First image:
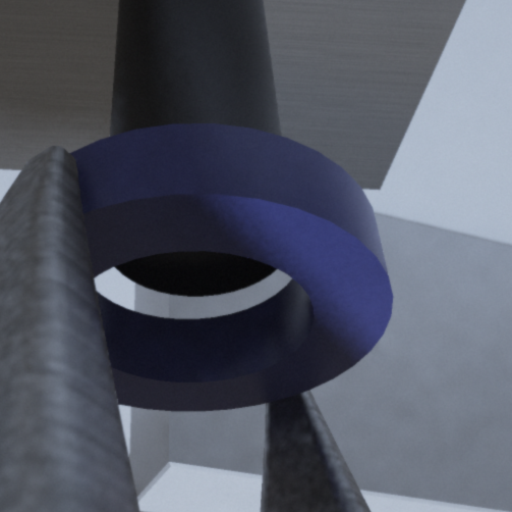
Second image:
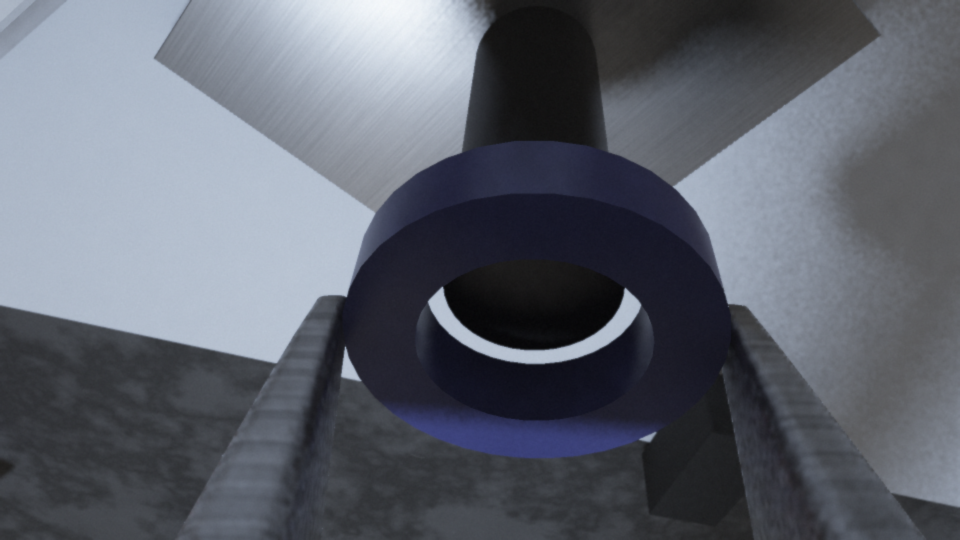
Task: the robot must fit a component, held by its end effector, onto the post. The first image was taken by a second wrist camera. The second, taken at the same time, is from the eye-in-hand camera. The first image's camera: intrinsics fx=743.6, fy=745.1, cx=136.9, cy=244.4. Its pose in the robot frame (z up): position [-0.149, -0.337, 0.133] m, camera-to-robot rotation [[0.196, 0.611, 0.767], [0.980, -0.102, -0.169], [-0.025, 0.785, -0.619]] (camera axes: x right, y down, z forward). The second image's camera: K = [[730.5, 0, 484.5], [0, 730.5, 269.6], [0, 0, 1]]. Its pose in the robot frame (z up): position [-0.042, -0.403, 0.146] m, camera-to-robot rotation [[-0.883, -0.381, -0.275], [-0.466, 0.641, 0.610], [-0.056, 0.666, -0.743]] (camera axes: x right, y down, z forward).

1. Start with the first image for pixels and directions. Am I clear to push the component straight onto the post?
Yes. It's lined up and straight, so push it straight on.
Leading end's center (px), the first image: [189, 257]
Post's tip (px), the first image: [197, 242]
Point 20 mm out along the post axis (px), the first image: [202, 386]
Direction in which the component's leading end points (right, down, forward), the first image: [0.02, -0.79, 0.62]
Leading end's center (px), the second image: [533, 291]
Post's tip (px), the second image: [533, 289]
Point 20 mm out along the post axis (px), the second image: [531, 412]
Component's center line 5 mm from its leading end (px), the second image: [533, 319]
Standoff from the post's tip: 1.7 mm
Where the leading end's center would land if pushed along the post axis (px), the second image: [533, 282]
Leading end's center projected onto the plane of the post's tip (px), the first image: [188, 246]
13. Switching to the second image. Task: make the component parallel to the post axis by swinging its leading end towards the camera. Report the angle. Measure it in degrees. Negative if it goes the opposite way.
-0.1
